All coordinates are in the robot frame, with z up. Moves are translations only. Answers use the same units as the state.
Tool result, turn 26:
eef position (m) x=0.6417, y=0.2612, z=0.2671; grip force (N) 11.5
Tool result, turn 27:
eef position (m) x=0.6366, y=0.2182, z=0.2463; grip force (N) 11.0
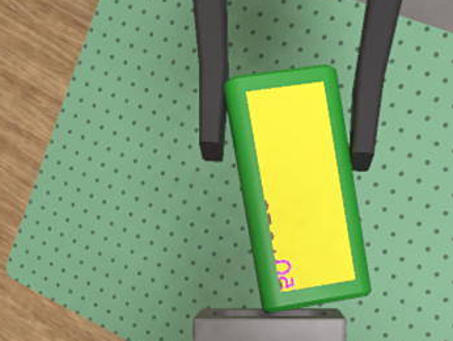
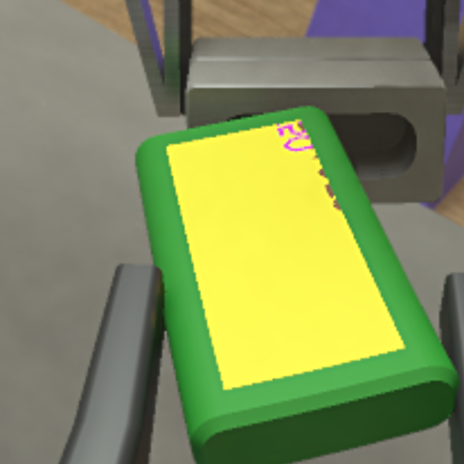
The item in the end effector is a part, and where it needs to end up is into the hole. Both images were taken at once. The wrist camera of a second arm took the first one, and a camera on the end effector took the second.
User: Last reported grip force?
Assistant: 11.0 N

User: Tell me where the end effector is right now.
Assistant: x=0.6366, y=0.2182, z=0.2463
